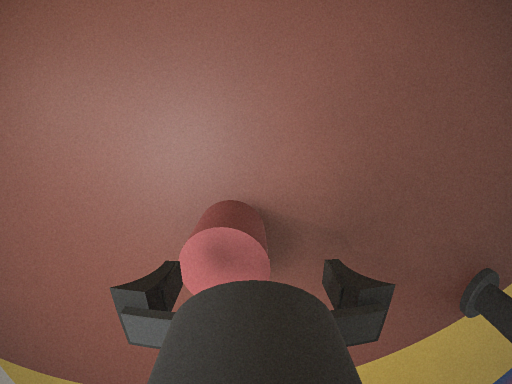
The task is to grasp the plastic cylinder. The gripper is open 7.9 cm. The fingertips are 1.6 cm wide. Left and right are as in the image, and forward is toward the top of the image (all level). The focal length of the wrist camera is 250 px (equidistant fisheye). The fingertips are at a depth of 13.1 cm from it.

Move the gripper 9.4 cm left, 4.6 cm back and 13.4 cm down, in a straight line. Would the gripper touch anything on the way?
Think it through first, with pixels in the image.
Path of the gripper's tip: (252, 274) to (170, 247)
Height above the table: 11.7 cm to -1.7 cm
After 5.1 cm, a finger hits the plastic cylinder at (268, 259).
Answer: Yes
